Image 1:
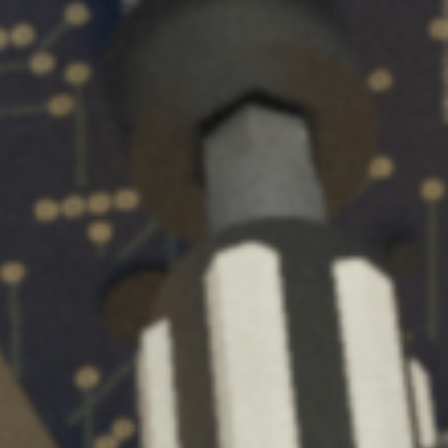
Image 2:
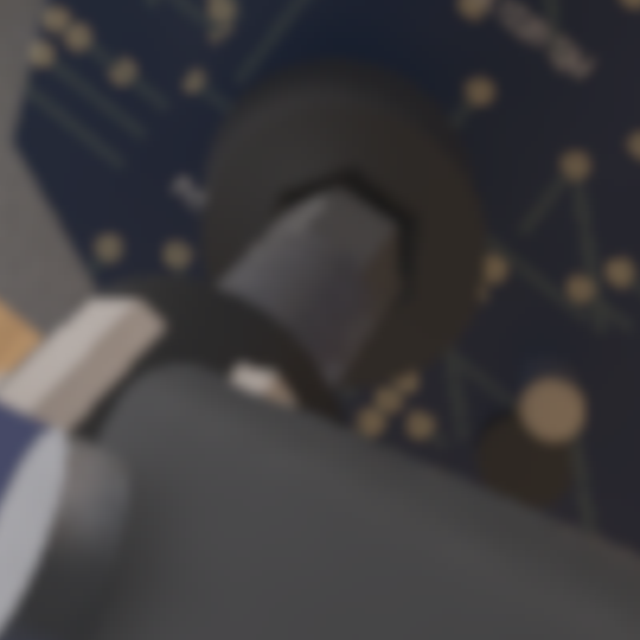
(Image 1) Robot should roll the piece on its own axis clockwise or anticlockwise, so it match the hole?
clockwise
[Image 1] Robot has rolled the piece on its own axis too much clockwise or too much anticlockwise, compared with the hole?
anticlockwise
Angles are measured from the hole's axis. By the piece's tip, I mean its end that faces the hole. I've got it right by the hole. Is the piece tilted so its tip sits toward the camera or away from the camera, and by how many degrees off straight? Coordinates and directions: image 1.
Tip away from the camera, 15°
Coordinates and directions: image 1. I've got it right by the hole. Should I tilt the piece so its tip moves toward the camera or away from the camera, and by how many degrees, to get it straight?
Tip toward the camera, 15°
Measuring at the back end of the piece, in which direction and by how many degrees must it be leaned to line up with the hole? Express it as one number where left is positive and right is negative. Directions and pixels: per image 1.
-5°
